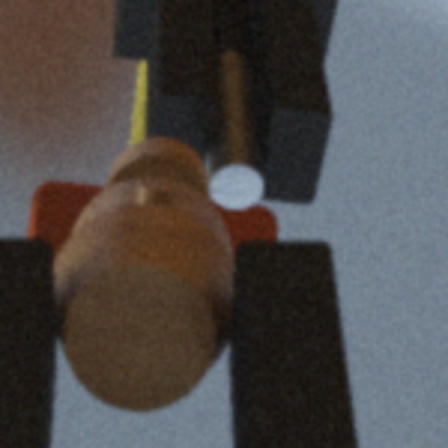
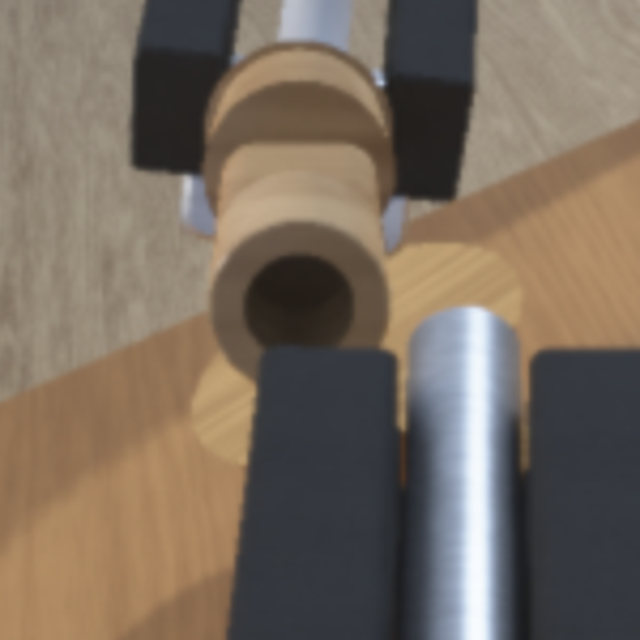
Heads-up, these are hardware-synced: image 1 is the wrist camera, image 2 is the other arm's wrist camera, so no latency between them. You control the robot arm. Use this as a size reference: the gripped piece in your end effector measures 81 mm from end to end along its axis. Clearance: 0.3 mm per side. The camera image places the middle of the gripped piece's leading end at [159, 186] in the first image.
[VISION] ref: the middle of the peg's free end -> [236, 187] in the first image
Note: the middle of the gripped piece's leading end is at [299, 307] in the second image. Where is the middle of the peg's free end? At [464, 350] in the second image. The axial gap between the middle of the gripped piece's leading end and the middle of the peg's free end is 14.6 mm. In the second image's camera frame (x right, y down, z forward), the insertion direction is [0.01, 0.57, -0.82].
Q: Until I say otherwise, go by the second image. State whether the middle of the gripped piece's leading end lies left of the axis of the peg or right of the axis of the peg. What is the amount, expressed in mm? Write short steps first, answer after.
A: Leading end at [299, 307], peg at [464, 350]
Gap along the axis ≈ 14.6 mm
Pushed straight on, it lands at [286, 431]
Its miss has a component of 172.7 px left
Scale that way ≈ 13.2 px/mm
Offset = 172.7 / 13.2 = 13.1 mm
=> 13.1 mm left

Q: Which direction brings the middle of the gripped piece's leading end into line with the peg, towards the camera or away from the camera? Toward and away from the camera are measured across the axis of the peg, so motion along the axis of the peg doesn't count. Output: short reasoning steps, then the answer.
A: Leading end at [299, 307], peg at [464, 350]
Gap along the axis ≈ 14.6 mm
Pushed straight on, it lands at [286, 431]
Its miss has a component of 89.9 px away from the camera
Scale that way ≈ 9.73 px/mm
Offset = 89.9 / 9.73 = 9.2 mm
=> towards

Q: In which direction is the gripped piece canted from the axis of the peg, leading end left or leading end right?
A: right

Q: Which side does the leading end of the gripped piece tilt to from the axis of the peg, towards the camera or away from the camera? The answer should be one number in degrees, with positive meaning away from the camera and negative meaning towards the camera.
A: -24
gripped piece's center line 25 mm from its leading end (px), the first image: [154, 221]
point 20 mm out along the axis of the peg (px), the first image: [241, 264]
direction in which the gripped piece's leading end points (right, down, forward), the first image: [0.01, -0.10, 1.00]
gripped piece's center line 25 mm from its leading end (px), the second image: [299, 227]
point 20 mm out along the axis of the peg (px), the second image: [465, 186]
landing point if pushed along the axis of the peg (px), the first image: [160, 134]

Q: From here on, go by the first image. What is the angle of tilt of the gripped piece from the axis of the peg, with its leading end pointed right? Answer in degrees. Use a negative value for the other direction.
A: 0
